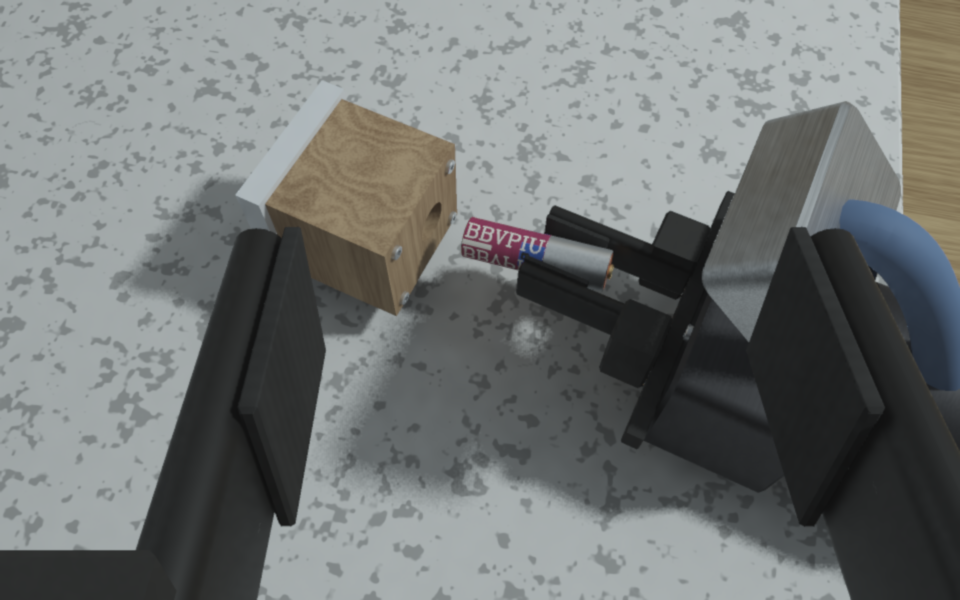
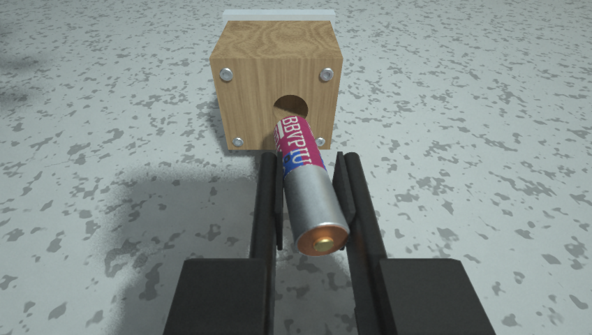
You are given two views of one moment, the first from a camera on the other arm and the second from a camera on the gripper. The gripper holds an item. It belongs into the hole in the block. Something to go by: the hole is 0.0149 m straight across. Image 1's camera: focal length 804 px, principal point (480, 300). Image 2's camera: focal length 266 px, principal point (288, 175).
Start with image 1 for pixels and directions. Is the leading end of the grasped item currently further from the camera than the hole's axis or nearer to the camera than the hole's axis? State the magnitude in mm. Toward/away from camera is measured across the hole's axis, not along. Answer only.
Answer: further, 1 mm
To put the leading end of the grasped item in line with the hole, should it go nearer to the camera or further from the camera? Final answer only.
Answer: nearer
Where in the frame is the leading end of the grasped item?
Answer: (466, 236)
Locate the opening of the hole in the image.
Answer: (431, 222)
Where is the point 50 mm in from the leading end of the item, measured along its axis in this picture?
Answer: (608, 271)
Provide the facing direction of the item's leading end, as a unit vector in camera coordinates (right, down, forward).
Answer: [-0.95, -0.25, 0.18]
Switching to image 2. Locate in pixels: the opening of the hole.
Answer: (290, 111)
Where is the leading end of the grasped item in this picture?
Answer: (291, 131)
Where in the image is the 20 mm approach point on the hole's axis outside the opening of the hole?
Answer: (290, 140)
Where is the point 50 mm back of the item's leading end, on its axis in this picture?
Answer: (322, 242)
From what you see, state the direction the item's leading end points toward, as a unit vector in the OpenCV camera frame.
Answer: [-0.14, -0.67, 0.73]
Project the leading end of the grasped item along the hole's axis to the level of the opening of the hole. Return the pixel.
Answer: (291, 112)
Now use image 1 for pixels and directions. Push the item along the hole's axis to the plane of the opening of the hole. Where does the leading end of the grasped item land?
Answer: (432, 222)
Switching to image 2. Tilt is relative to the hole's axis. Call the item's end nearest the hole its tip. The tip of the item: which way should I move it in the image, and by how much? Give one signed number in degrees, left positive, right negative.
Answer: -8°
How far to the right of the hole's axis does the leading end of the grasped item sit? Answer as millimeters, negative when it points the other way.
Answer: +1
